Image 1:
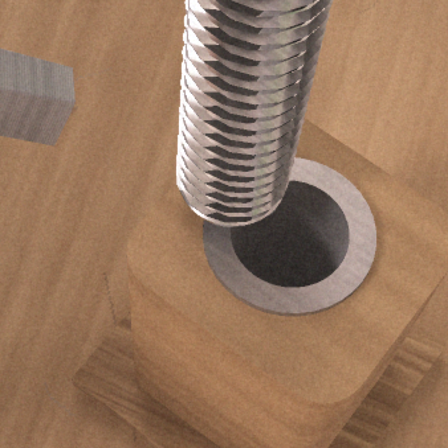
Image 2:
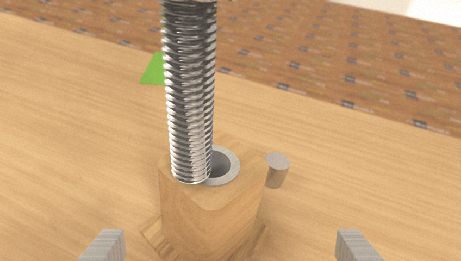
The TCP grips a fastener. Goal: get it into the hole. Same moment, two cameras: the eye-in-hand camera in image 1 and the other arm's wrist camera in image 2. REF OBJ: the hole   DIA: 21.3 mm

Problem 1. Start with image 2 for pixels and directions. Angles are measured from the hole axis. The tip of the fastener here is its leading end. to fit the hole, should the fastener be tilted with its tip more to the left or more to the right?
left

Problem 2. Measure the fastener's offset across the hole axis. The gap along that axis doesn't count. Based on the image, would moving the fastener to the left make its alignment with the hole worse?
Yes

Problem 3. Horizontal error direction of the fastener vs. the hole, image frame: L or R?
L

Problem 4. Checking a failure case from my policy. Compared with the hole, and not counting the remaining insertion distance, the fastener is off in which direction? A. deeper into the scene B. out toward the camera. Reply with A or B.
B

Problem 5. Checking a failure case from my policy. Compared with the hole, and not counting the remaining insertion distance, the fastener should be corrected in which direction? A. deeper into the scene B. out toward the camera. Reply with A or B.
A

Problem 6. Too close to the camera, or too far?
Too close.
